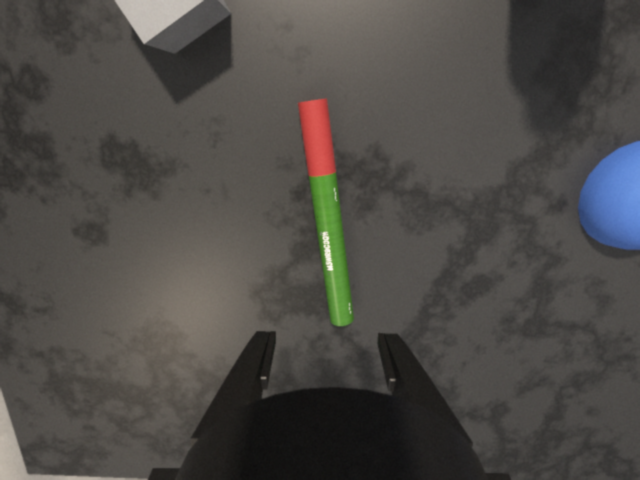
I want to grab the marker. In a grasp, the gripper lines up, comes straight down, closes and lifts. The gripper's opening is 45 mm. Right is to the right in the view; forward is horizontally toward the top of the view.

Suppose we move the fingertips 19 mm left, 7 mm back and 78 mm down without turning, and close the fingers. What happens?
A finger hits the marker on the way in.

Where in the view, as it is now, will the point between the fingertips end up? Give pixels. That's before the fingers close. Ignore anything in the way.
(295, 273)

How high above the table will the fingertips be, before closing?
8 mm

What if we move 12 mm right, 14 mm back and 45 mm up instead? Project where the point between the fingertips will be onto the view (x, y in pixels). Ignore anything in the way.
(363, 448)

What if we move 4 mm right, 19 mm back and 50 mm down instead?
(332, 313)
